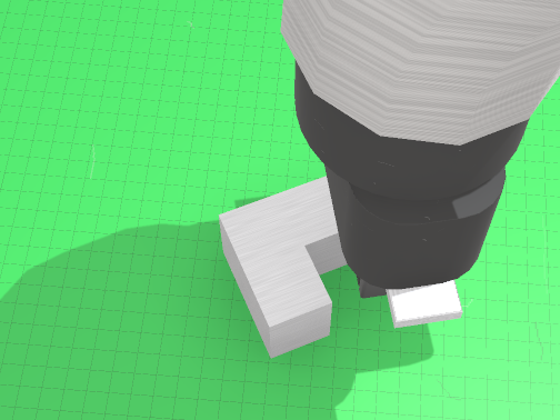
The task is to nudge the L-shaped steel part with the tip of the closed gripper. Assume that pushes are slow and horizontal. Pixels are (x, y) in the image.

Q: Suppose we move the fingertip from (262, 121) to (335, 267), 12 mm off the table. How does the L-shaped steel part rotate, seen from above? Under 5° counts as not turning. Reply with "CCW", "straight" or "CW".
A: CW
